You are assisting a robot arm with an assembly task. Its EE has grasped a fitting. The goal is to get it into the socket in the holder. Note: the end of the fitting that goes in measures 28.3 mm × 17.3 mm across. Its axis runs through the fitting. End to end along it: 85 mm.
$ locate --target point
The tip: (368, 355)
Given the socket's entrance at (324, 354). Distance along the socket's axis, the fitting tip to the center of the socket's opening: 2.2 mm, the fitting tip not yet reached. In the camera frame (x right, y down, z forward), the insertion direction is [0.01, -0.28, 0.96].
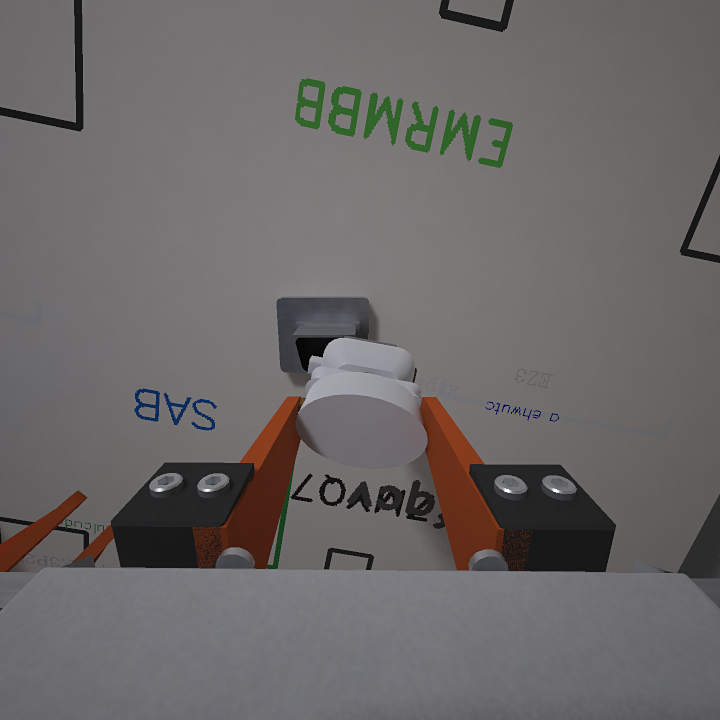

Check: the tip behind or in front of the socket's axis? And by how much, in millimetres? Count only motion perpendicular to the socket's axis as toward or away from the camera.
in front, 3.7 mm

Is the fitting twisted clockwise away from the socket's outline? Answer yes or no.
Yes

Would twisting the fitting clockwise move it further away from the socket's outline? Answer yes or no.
Yes

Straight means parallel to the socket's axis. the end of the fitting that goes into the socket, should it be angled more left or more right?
left

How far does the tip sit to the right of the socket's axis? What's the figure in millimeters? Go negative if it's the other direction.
22.5

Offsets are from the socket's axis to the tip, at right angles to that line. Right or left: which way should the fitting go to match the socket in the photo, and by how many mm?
Left, 22.5 mm
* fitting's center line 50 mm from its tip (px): (365, 390)
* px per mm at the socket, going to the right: 1.9
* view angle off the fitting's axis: 16°
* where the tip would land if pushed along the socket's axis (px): (367, 354)
